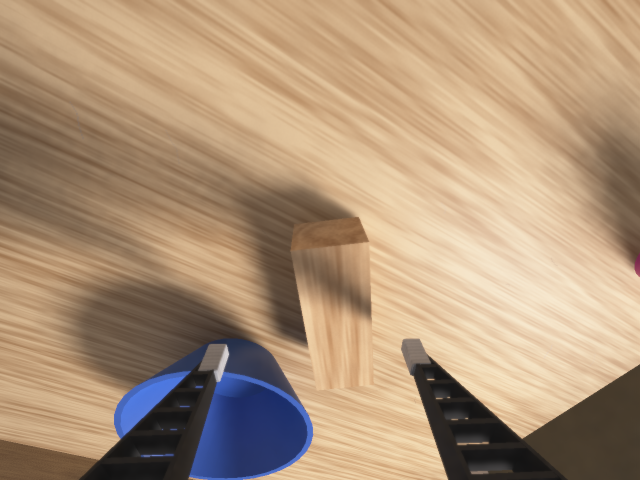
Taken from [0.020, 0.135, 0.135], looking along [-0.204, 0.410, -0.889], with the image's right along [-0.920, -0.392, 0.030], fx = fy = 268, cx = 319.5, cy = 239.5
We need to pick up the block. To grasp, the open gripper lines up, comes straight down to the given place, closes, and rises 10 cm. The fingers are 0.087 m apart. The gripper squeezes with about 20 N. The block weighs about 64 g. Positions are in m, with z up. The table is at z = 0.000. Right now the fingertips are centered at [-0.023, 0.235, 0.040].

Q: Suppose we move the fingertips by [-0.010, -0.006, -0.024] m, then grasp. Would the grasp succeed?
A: Yes
